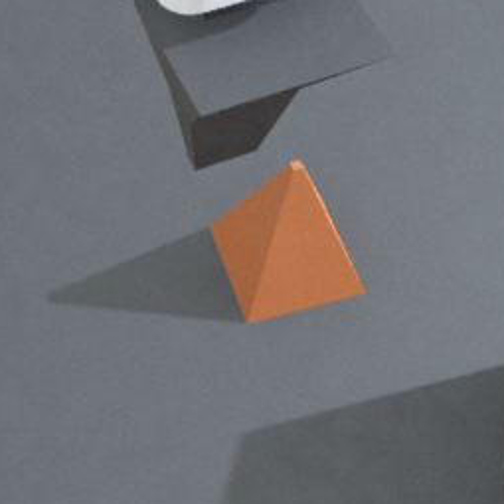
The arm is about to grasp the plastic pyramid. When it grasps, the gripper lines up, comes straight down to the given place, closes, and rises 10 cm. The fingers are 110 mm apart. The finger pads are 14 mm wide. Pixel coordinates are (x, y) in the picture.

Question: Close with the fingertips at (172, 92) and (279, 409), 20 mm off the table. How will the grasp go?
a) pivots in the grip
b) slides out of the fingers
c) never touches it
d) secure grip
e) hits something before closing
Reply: c
